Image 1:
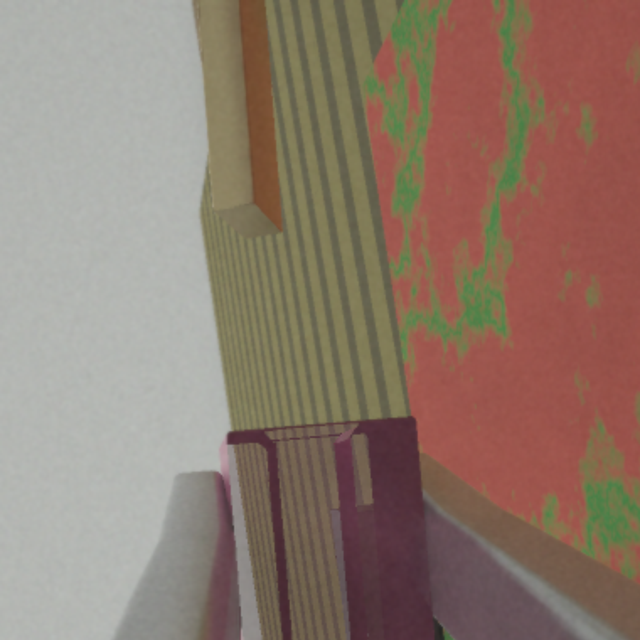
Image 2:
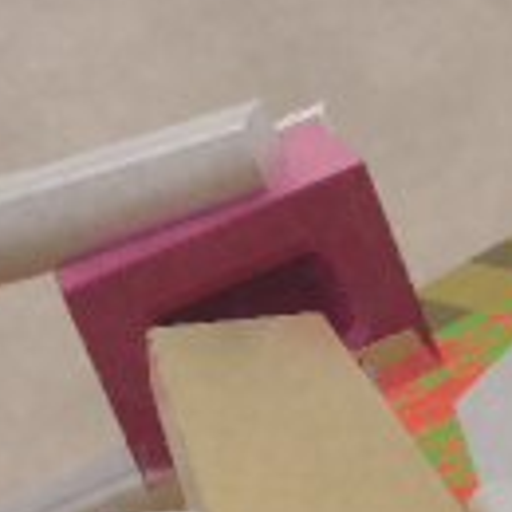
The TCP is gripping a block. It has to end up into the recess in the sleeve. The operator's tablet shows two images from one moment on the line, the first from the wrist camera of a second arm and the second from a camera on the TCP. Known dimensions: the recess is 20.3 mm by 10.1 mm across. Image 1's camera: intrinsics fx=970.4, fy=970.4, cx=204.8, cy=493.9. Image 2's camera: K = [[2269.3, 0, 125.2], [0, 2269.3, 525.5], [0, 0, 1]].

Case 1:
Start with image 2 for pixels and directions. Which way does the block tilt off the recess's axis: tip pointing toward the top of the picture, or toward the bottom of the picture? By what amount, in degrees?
0.4° up

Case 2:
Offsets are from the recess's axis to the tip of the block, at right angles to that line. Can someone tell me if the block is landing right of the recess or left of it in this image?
It's landing left of it.

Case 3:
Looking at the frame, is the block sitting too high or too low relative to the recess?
Too high

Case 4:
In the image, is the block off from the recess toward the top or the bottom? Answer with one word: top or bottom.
top

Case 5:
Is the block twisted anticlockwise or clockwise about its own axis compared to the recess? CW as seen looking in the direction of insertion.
clockwise

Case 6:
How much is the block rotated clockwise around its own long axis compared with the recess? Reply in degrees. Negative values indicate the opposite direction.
18.2

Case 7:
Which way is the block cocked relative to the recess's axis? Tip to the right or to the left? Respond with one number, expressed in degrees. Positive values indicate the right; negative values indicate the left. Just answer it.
-0.1
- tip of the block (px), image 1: (249, 222)
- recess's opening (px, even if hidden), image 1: (305, 432)
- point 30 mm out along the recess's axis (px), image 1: (287, 219)
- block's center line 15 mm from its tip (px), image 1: (241, 113)
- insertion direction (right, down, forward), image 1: [0.08, 1.00, 0.00]
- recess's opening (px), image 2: (254, 330)
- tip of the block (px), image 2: (237, 351)
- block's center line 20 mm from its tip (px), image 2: (262, 404)
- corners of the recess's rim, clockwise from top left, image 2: (145, 325), (327, 246), (363, 335), (183, 412)
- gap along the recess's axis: 29.2 mm
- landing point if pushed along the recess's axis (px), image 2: (207, 292)
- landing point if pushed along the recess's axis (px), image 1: (267, 434)
